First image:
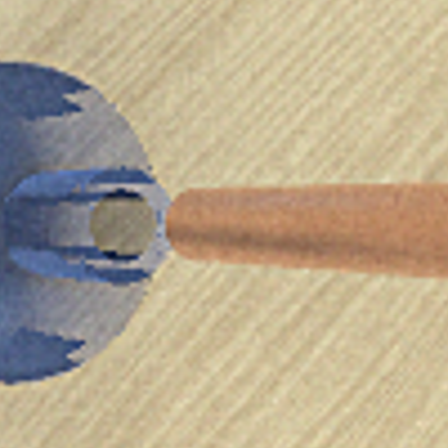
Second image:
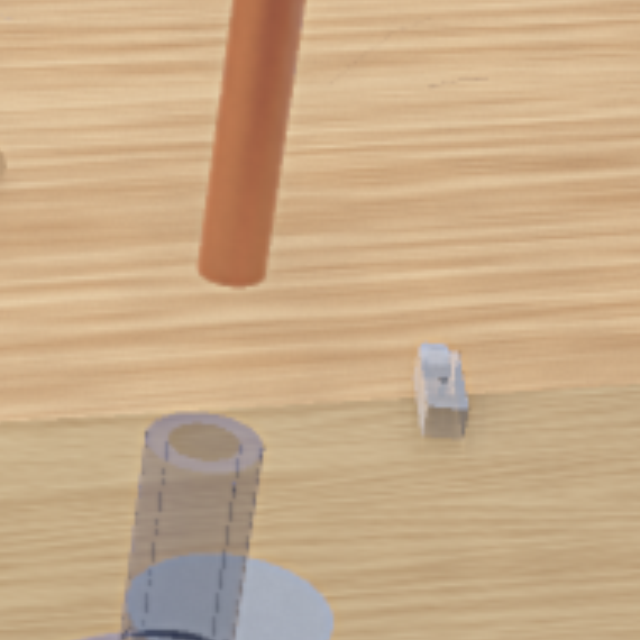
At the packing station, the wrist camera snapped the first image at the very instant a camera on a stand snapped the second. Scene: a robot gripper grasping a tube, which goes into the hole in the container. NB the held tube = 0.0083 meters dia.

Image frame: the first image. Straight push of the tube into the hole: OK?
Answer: Yes. It's lined up and straight, so slide it straight in.
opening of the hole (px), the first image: (123, 225)
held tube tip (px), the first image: (198, 224)
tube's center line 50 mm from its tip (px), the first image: (432, 230)
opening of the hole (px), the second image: (204, 442)
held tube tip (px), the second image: (231, 271)
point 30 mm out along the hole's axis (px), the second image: (235, 222)
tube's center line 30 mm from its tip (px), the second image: (264, 34)
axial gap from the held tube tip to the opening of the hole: 23.5 mm
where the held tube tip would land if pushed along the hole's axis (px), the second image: (207, 441)
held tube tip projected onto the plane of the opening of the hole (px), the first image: (124, 222)
